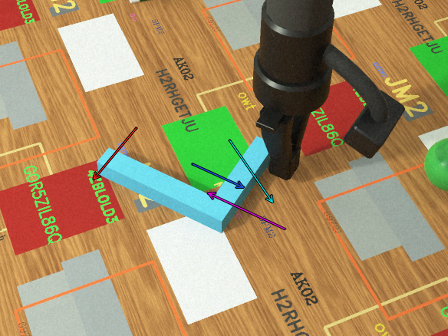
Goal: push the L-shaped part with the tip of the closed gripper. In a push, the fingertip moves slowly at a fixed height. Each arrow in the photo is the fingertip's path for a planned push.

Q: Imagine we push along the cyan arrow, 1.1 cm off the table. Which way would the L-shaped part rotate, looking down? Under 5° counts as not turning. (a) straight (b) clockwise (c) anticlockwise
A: b
